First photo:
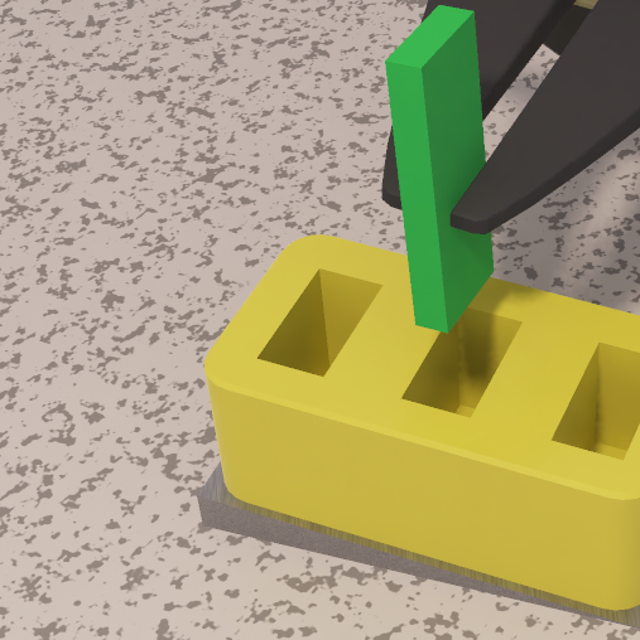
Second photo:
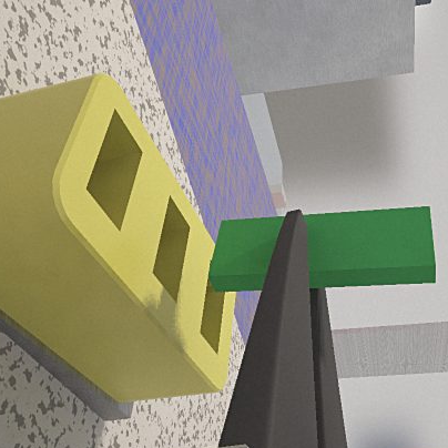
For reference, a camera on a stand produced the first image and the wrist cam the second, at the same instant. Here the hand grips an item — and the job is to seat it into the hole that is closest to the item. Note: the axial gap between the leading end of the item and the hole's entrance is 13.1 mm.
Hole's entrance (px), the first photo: [463, 359]
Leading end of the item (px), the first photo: [455, 297]
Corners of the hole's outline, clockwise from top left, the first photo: [456, 304], [522, 321], [470, 417], [400, 398]
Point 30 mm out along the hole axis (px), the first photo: [460, 246]
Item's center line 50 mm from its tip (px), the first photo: [434, 76]
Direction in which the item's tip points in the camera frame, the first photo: [0.02, 0.78, 0.62]
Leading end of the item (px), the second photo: [218, 255]
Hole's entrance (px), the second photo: [173, 247]
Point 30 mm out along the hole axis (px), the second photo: [273, 230]
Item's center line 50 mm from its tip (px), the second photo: [400, 245]
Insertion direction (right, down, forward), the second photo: [-0.97, 0.15, 0.21]
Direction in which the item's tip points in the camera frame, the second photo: [-0.98, 0.05, 0.19]
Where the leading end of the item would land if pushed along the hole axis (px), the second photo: [175, 262]
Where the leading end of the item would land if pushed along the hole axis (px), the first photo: [457, 345]
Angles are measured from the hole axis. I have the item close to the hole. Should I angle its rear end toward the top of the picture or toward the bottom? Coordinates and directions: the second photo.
Top
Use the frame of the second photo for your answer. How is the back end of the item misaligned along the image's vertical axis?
Tilted down
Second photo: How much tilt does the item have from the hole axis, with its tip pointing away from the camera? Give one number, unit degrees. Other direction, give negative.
-1
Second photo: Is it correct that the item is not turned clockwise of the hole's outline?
No
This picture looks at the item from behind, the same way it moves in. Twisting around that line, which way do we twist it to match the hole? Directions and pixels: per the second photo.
Counterclockwise.
